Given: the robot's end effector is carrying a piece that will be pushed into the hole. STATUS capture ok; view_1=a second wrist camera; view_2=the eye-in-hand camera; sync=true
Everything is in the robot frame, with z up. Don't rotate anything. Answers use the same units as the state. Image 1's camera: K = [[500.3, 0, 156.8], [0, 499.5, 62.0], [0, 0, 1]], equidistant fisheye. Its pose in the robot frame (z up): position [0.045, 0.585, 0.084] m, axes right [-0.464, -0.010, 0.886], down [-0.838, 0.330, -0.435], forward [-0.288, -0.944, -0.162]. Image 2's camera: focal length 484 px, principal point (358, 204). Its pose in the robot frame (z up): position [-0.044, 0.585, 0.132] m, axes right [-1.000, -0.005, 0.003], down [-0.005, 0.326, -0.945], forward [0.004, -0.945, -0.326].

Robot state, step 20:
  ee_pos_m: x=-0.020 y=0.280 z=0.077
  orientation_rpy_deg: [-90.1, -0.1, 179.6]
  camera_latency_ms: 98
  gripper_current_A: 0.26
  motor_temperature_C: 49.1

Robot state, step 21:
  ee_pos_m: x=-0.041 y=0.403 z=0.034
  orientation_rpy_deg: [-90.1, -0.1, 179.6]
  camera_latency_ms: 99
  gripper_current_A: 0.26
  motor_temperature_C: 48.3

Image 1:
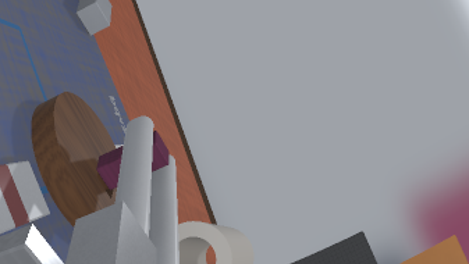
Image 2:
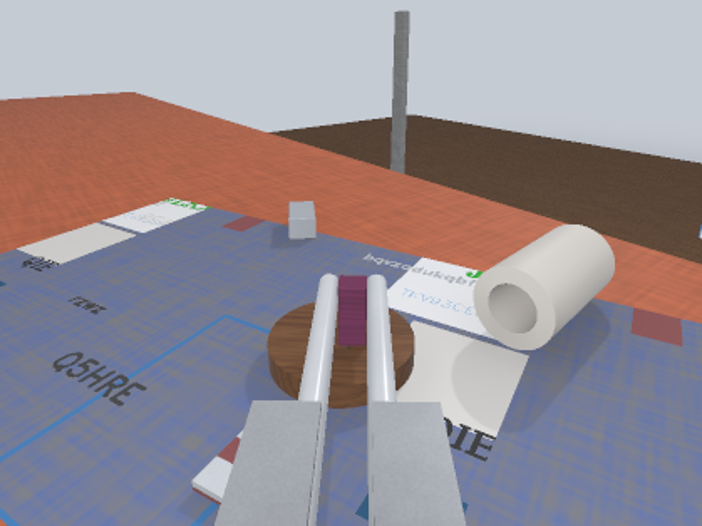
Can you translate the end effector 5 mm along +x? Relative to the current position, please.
x=0.005 y=0.000 z=0.000

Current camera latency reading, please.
99 ms

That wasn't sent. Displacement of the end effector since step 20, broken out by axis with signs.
x=-0.021 y=0.123 z=-0.043
